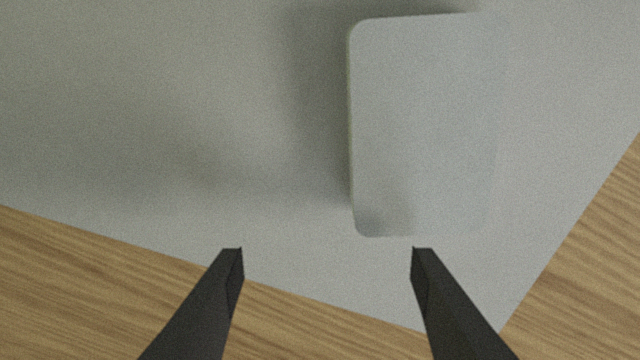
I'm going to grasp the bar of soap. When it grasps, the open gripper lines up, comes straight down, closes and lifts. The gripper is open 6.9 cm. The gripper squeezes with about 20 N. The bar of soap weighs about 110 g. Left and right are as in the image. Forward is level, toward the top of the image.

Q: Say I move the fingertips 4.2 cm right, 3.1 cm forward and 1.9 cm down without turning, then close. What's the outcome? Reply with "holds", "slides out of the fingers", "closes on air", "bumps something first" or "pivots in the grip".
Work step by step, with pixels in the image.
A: Open fingertips: (344, 175) and (506, 175)
Their height above the table: 2.1 cm
Way in: clear.
The fingers overlap it by 0.5 cm from their tips.
Width at the pads: 5.8 cm
Once gripped, the pads press on it head-on.
Weight: about 110 g
Center of mass: (417, 129), 1.8 cm horizontally from the middle of where it's gripped
The pads can hold that.
Answer: holds

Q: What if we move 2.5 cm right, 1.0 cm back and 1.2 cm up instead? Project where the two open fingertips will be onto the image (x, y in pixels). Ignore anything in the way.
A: (303, 302) and (479, 303)

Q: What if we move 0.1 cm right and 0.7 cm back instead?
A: (247, 277) and (411, 277)
